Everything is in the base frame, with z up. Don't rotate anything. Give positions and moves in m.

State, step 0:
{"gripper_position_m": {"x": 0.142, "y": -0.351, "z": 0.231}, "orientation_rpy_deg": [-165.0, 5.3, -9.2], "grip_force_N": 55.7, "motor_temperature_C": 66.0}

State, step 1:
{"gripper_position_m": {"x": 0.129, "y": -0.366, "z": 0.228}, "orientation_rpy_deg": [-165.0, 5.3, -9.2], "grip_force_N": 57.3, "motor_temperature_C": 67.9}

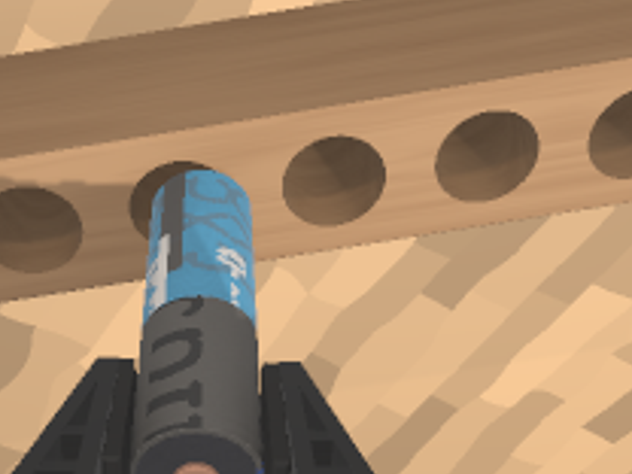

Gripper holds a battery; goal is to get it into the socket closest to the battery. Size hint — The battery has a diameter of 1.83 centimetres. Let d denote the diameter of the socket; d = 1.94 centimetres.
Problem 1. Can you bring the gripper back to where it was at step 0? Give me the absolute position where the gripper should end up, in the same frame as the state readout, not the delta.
{"x": 0.142, "y": -0.351, "z": 0.231}
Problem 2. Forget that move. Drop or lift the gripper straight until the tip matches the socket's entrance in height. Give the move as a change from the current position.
{"x": 0.000, "y": 0.000, "z": -0.001}
